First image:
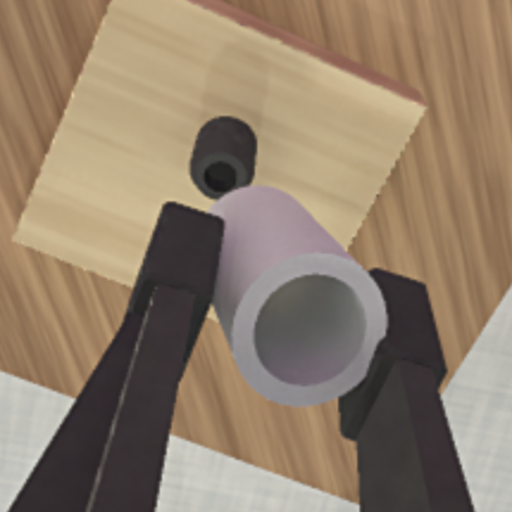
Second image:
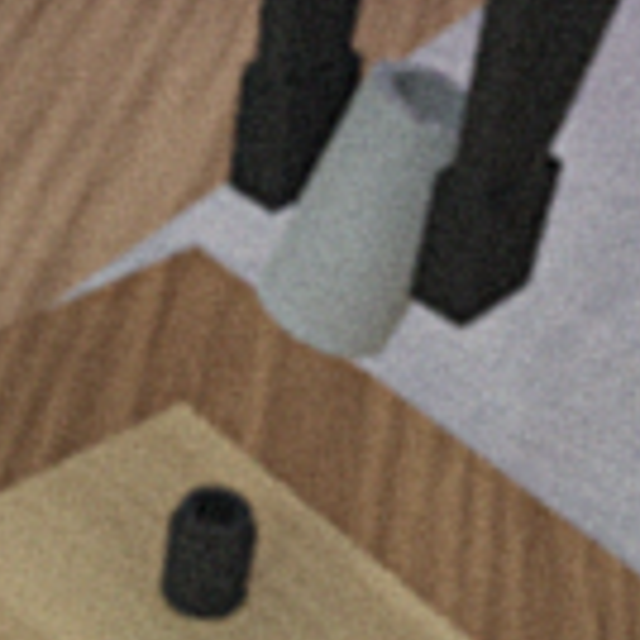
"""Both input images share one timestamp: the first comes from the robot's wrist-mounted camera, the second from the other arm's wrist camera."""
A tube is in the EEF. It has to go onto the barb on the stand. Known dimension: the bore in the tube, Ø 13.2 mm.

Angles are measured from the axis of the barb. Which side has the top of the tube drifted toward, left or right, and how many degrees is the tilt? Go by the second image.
Right, 16°
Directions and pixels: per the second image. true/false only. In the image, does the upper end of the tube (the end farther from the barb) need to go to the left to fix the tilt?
true
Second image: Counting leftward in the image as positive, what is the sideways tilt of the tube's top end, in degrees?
-16°
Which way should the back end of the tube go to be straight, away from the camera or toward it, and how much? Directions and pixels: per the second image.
Toward the camera, 7 degrees.
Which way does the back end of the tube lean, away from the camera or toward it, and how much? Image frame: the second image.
Away from the camera, 7 degrees.
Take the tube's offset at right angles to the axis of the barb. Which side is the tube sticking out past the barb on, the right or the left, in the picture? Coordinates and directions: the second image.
right
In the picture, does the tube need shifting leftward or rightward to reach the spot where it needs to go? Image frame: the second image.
It needs shifting leftward.
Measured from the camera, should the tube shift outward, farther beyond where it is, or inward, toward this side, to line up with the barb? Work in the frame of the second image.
Inward
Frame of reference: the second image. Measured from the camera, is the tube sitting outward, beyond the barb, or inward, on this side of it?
Outward
